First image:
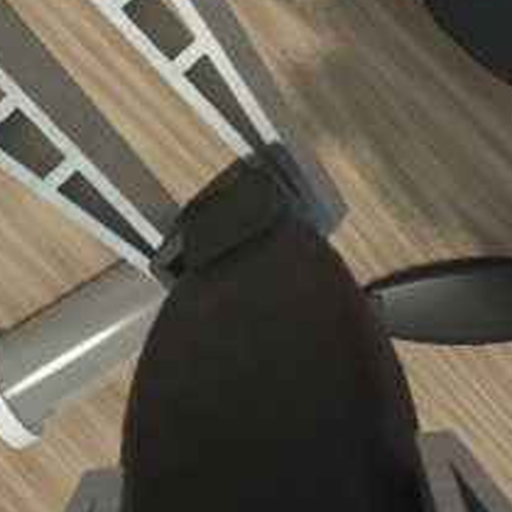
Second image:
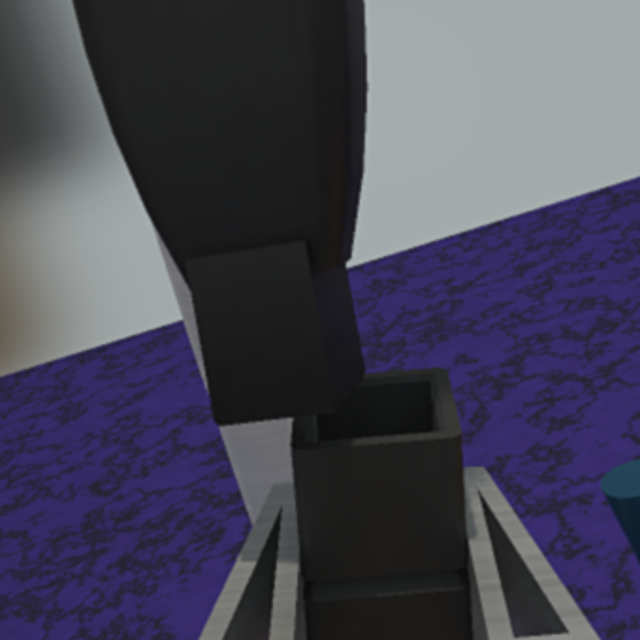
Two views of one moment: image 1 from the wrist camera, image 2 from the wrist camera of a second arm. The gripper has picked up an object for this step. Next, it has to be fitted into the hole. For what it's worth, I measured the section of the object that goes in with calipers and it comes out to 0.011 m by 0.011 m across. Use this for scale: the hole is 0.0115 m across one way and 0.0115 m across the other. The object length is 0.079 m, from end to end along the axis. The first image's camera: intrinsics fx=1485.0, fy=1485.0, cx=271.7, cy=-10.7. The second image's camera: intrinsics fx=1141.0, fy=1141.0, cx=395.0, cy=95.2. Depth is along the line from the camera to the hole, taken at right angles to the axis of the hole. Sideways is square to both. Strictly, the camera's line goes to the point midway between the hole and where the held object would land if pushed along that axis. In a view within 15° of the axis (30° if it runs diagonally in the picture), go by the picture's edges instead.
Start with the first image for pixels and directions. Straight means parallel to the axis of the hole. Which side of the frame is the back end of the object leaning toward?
Right
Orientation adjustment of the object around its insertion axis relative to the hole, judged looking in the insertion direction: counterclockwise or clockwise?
counterclockwise
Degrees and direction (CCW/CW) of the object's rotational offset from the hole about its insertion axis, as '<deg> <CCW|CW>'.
14 CW
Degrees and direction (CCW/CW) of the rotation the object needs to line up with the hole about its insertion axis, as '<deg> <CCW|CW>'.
14 CCW
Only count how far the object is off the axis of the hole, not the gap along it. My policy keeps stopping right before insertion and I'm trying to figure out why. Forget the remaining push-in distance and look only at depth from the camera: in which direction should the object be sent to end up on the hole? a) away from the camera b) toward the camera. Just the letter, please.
a
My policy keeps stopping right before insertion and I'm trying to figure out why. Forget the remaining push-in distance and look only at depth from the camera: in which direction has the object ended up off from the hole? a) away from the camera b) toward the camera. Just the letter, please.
b
